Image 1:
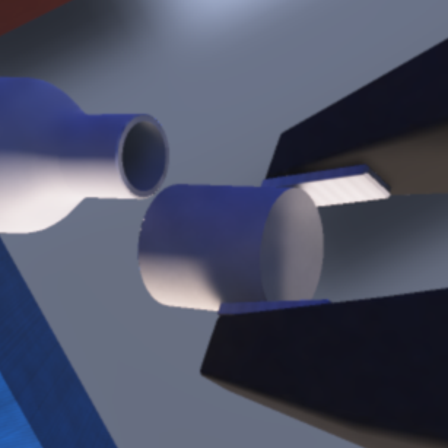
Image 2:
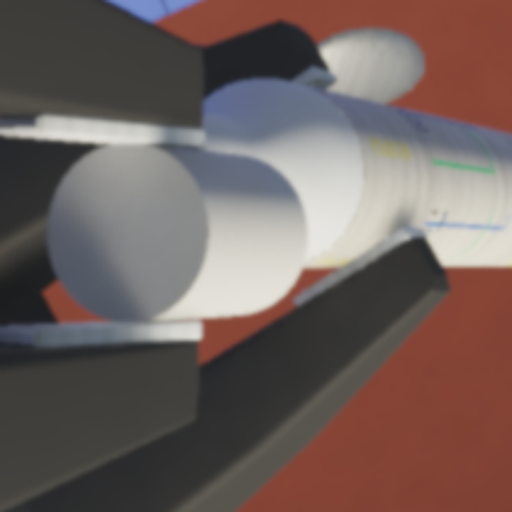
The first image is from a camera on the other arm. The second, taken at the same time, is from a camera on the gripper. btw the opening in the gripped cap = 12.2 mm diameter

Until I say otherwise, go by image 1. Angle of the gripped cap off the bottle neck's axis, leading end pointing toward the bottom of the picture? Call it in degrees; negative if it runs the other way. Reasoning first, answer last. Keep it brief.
Leading end at (175, 244)
10 mm back along its center line: (242, 249)
If it were straight, that would be at (242, 248)
The difference has a component of 0.4 px toward the bottom of the picture
At about 8.3 px/mm, that's 0.4 / 8.3 = 0.0 mm
Its tail end leans asin(0.0 / 10) = 0° that way
=> 0

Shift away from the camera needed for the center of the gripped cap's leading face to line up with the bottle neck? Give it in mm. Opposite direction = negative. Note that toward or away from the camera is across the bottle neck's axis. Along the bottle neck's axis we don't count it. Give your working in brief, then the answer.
Image 1: leading end at (175, 244), bottle neck at (144, 156)
Image 2: leading end at (236, 234), bottle neck at (159, 160)
Let g be the gap along the axis, d the offset away from image 1's camera, and s the offset downward in image 1
s ≈ 10.8 mm
In image 1 it looks 3.9 mm out along the axis: 0.79 g + 0.61 d - 0.04 s = 3.9
In image 2 it looks -7.5 mm out along the axis: 0.54 g - 0.69 d - 0.48 s = -7.5
Solving: g = 1.8 mm, d = 4.8 mm
=> -4.8

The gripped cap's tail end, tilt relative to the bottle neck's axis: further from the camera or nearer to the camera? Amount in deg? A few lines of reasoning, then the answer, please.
If it were straight, the gripped cap would be seen about 54° from end-on
It's seen about 54° from end-on
Its tail end leans 54 - 54 = 0°
=> 0°
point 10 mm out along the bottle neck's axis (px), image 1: (212, 157)
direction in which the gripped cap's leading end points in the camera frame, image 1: [-0.89, -0.01, 0.46]
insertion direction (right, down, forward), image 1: [-0.89, 0.00, 0.45]
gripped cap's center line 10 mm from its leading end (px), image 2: (176, 233)
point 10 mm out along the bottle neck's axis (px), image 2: (96, 153)
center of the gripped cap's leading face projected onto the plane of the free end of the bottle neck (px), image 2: (246, 234)
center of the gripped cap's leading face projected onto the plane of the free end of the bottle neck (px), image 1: (163, 243)
